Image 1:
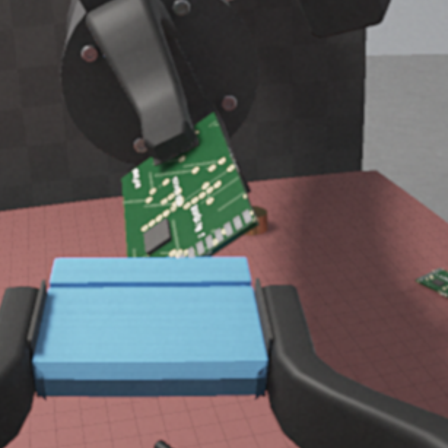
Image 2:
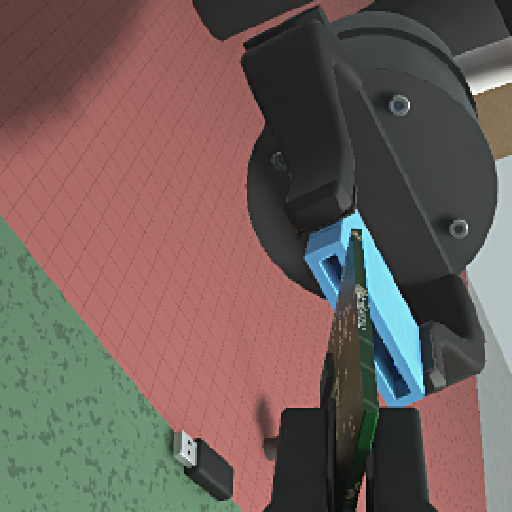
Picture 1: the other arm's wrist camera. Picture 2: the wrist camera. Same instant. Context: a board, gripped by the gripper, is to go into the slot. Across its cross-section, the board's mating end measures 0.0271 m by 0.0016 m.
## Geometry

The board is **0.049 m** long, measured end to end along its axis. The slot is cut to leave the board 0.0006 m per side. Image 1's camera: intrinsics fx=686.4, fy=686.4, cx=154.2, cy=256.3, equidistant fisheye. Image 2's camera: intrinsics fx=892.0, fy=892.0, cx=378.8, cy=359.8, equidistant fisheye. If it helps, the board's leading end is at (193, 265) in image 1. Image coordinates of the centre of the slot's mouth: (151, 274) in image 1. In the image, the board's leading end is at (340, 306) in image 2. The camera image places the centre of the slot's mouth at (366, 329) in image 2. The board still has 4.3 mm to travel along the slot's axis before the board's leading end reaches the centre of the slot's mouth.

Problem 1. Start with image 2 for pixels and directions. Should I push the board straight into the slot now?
Not yet. Swing the board's back end 3 deg left and 2 deg to the near side, pivoting on its leading end. Turn it 37 deg counterclockwise, as seen from its back end. Shift the board 4.5 mm right and 5.9 mm to the far side. Then slide it straight in.

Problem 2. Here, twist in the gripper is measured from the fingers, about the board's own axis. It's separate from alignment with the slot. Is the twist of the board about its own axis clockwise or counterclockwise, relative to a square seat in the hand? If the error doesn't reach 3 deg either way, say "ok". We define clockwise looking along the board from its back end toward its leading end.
Clockwise

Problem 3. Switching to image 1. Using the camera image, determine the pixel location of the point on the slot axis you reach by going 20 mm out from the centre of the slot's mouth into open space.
(151, 217)

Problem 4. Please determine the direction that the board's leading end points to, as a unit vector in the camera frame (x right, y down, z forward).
[0.07, 0.55, -0.83]

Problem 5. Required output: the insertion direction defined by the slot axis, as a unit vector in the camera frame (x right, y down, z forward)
[0.00, 0.53, -0.85]

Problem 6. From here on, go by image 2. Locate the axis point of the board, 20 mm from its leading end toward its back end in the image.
(342, 373)

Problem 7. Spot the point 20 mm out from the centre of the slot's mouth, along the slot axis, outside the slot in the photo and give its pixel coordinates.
(364, 390)

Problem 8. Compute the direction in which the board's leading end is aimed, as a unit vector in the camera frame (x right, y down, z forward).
[-0.06, -0.51, 0.86]

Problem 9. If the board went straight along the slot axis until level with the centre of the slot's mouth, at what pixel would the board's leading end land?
(341, 295)

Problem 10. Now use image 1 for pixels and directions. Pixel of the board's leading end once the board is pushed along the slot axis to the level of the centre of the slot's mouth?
(194, 279)

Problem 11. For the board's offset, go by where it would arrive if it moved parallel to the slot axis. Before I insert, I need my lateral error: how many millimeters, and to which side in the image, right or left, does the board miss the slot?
7.3 mm, right

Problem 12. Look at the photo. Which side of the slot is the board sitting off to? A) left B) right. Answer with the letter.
B
